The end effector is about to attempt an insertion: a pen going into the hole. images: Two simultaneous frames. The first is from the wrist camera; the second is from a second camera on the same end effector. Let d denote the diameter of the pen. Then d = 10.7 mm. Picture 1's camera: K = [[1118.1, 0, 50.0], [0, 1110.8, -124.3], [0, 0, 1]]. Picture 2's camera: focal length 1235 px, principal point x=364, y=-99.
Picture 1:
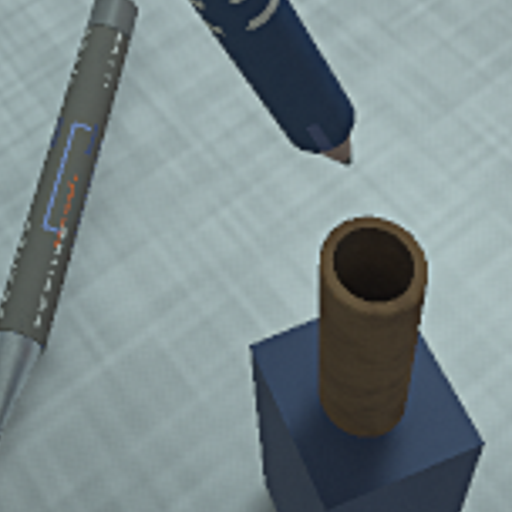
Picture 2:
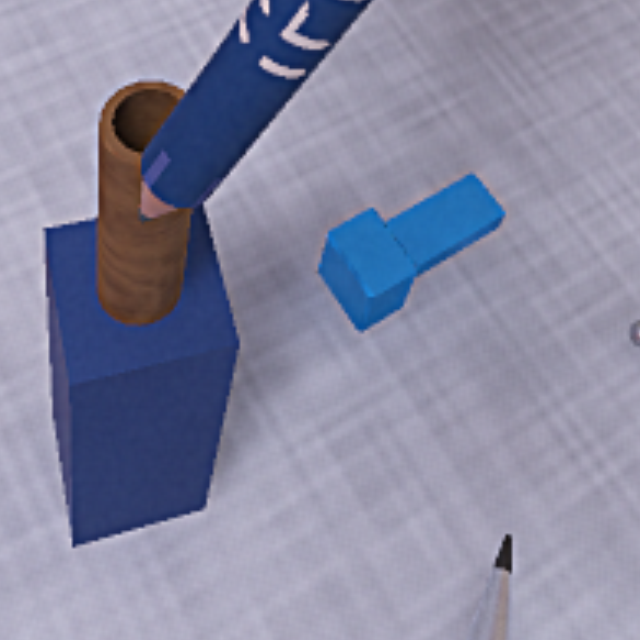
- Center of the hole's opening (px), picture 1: x=373, y=264
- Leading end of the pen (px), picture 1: x=347, y=163
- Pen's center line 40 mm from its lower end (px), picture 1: x=257, y=27
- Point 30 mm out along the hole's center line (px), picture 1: x=382, y=160
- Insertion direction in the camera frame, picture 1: [0.17, 0.68, 0.71]
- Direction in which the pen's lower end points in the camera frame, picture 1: [0.47, 0.61, 0.64]
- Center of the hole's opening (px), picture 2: x=151, y=121
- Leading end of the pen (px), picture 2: x=142, y=218
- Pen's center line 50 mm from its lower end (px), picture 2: x=293, y=21
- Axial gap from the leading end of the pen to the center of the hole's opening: 0.3 mm
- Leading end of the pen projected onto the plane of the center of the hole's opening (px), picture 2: x=142, y=219
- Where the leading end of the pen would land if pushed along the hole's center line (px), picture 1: x=347, y=164
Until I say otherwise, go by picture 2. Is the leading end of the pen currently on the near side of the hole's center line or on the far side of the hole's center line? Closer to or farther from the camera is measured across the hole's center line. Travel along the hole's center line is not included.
Near side
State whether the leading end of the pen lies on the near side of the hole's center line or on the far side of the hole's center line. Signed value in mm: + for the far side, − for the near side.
-16.2
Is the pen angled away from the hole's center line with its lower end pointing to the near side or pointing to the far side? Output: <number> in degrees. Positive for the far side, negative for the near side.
1
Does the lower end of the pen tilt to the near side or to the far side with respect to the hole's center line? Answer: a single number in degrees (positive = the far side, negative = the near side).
1
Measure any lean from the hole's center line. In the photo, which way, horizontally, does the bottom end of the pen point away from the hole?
Left
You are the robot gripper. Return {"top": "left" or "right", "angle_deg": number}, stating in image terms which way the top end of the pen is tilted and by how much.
{"top": "right", "angle_deg": 18}
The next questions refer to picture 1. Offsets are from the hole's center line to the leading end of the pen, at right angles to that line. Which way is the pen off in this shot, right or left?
It's off to the left.
